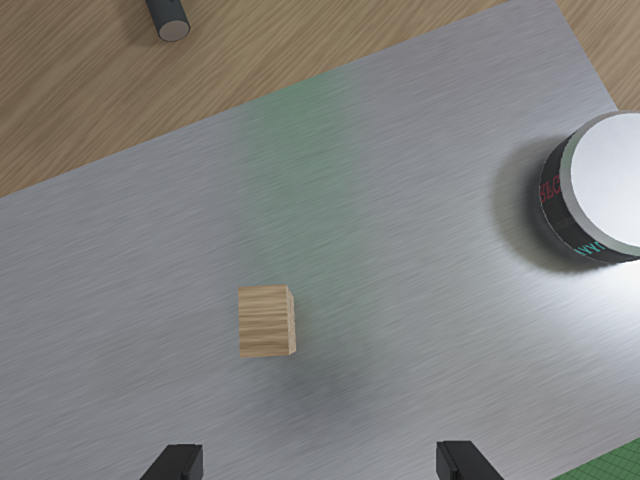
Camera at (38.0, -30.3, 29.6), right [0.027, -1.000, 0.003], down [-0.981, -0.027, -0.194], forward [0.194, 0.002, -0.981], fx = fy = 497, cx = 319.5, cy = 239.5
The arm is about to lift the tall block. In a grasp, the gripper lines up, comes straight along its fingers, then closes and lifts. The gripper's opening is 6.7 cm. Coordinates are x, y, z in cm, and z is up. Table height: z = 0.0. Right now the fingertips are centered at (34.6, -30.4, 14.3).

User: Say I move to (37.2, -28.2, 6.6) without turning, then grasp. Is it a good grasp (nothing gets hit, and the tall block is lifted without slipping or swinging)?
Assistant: Yes

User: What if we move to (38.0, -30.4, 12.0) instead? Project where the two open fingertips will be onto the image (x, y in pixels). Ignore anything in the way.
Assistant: (224, 339) and (417, 337)

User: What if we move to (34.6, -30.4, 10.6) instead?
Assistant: (226, 435) and (412, 432)

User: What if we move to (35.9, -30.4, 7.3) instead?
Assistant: (242, 389) and (397, 387)

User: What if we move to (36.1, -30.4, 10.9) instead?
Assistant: (227, 392) and (413, 390)

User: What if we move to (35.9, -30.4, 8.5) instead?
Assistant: (237, 393) and (402, 390)

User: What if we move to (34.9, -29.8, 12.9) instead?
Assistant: (195, 438) and (406, 435)
